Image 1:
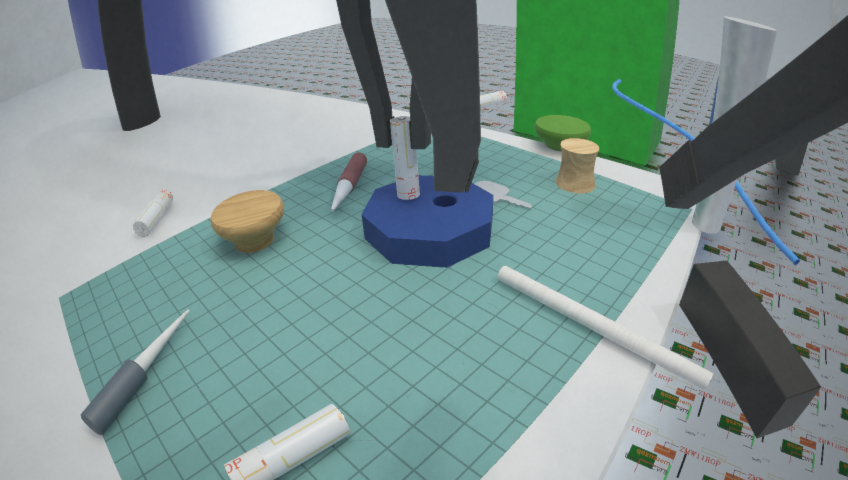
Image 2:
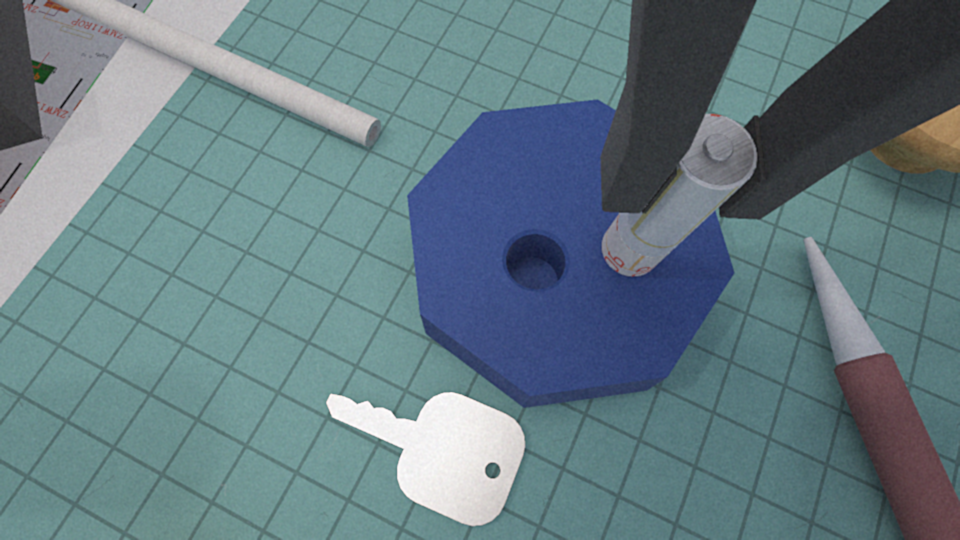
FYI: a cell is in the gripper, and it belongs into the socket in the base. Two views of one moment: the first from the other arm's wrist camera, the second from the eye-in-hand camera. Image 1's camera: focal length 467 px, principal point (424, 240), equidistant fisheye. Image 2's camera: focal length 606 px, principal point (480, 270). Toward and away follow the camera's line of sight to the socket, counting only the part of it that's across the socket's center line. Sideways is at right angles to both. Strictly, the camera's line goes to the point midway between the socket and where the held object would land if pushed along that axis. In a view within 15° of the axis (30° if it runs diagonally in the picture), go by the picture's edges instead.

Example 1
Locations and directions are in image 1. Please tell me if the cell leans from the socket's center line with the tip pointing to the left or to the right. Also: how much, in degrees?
1° right
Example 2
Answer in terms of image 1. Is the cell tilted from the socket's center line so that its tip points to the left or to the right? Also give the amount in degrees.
1° right
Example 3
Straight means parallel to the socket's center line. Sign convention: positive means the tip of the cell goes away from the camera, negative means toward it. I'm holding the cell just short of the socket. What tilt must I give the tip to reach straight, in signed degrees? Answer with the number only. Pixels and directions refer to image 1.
5
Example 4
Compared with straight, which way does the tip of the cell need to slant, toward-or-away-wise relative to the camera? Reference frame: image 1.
Away from the camera
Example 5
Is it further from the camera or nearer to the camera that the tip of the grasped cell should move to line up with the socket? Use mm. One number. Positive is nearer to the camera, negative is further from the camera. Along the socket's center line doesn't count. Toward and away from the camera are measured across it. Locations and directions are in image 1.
5.4
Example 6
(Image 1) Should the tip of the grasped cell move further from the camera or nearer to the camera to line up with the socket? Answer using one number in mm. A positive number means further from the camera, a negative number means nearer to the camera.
-5.4
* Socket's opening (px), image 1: (444, 200)
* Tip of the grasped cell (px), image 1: (408, 195)
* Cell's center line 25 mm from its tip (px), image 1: (405, 158)
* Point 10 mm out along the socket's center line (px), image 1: (444, 185)
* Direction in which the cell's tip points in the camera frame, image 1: [0.07, 0.86, 0.50]
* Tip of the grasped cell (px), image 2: (630, 249)
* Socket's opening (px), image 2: (536, 259)
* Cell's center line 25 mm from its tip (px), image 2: (665, 208)
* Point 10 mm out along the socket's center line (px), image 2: (540, 243)
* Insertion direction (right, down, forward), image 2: [-0.01, 0.36, 0.93]
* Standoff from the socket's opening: 1.5 mm
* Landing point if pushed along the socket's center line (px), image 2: (628, 251)
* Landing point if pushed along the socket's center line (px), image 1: (408, 197)
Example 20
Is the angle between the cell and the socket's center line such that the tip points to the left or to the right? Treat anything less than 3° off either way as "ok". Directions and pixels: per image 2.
Left
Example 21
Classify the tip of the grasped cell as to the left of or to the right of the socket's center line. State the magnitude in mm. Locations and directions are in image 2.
20.1 mm right
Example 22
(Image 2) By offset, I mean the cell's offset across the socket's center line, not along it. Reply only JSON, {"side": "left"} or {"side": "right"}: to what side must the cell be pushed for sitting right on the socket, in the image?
{"side": "left"}
